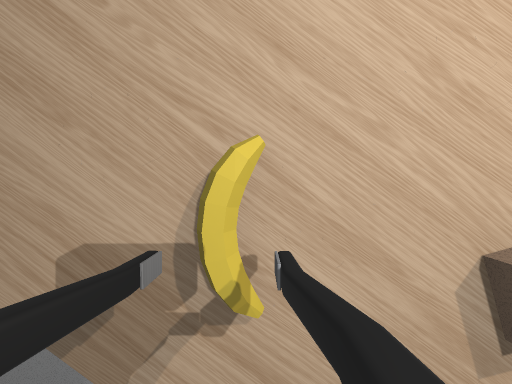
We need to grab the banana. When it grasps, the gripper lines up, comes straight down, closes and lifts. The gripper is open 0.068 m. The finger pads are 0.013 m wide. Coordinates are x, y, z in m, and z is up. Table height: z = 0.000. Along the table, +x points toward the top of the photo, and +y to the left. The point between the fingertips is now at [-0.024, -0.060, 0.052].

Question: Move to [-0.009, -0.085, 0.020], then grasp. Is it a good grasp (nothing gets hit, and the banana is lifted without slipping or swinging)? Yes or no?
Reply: No
